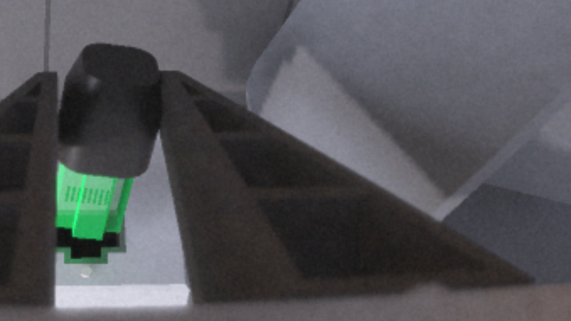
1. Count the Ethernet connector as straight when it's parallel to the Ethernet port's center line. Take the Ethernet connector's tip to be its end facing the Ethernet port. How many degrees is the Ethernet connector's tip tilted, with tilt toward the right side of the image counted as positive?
-9°
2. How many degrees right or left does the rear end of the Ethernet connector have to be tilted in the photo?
9° left.
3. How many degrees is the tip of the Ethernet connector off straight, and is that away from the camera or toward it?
15°, toward the camera
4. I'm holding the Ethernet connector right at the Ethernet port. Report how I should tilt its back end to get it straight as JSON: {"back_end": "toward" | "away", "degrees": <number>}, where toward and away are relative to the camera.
{"back_end": "toward", "degrees": 15}
